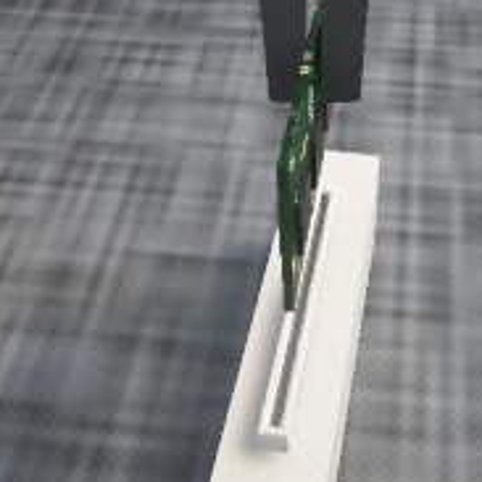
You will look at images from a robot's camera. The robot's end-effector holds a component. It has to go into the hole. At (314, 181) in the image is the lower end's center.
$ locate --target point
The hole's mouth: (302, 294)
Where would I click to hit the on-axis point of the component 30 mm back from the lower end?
(313, 49)

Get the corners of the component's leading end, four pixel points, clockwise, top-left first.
(330, 83), (337, 83), (294, 309), (285, 307)

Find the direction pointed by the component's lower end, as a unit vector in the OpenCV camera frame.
[0.01, 0.69, 0.72]

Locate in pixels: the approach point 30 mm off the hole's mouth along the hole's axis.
(300, 194)

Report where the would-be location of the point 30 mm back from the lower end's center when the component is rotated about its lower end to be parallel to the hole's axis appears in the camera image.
(313, 49)

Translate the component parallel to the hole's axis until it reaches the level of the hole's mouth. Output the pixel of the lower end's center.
(315, 278)

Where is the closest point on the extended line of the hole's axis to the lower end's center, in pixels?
(300, 199)

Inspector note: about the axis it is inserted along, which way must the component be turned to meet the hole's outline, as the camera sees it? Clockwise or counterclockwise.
clockwise

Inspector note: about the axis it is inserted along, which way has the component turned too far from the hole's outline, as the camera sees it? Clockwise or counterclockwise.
counterclockwise

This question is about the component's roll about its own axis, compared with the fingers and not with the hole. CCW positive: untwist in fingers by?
+8°

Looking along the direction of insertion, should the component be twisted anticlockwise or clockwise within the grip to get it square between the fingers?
anticlockwise

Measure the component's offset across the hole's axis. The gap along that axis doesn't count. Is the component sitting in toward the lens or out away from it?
out

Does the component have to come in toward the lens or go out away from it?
in

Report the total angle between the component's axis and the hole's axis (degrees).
0°
